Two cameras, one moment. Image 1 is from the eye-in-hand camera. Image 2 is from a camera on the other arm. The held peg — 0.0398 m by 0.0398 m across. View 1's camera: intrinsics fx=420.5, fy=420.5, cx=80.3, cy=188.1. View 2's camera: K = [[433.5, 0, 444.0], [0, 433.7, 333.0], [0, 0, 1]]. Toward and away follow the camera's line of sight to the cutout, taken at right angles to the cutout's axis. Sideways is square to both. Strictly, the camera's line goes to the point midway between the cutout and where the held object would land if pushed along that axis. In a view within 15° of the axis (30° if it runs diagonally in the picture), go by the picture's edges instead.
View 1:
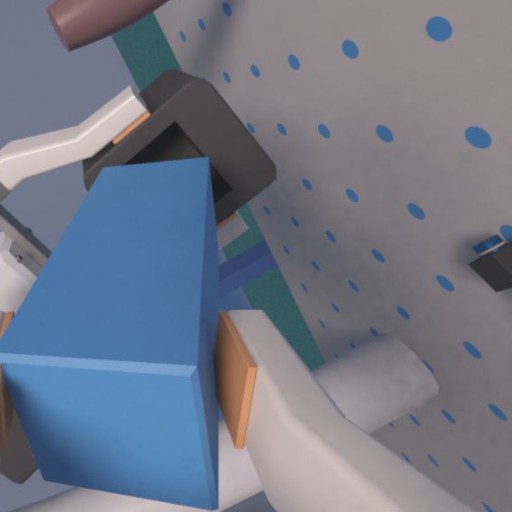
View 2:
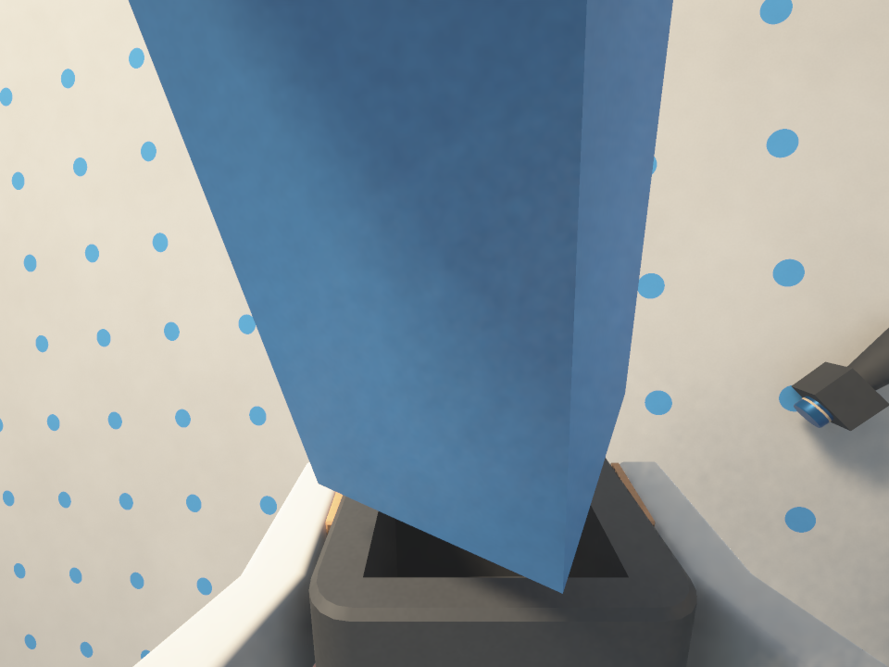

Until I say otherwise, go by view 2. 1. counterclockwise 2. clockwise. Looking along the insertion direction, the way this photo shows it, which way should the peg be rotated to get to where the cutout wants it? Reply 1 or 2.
1
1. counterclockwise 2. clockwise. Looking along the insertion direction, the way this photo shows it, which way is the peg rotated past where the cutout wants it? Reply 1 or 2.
2
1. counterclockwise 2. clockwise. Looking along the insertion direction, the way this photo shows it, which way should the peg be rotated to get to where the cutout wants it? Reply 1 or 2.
1
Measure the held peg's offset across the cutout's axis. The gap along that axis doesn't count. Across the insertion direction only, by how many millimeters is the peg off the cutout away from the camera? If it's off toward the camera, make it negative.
-6.1 mm
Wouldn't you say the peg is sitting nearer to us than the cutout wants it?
Yes
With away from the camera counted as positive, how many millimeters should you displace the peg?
6.1 mm
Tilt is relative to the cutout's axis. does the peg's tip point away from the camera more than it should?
yes
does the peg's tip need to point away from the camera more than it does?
no
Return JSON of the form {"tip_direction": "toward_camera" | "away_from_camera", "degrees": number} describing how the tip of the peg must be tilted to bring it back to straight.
{"tip_direction": "toward_camera", "degrees": 17.7}
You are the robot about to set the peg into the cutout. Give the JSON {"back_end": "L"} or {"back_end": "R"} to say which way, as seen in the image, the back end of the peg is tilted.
{"back_end": "L"}
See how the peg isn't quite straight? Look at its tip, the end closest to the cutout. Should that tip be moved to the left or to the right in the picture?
Left
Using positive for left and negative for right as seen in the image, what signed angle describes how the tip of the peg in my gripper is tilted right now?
-5.0°
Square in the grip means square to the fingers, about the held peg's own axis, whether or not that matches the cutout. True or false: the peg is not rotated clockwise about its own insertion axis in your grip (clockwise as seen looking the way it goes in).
True
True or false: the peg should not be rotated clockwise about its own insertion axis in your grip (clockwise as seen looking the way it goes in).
False
